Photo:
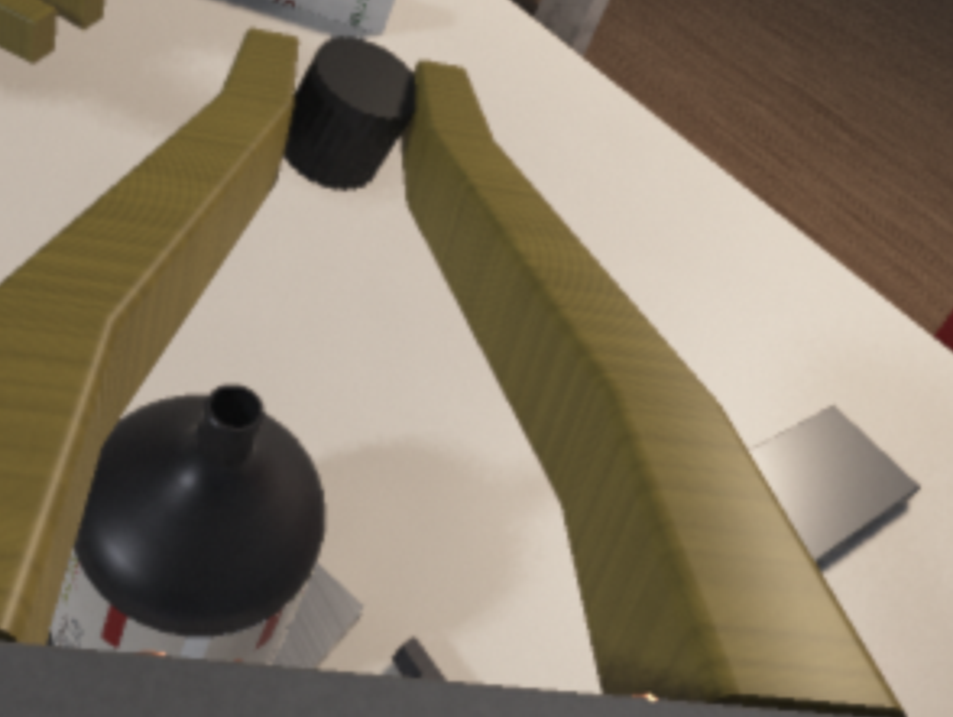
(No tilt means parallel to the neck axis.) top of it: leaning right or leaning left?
right
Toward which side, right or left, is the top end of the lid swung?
right
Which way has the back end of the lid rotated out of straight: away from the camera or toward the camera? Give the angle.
Toward the camera, 7°
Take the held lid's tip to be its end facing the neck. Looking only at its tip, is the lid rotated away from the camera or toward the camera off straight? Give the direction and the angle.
Away from the camera, 7°
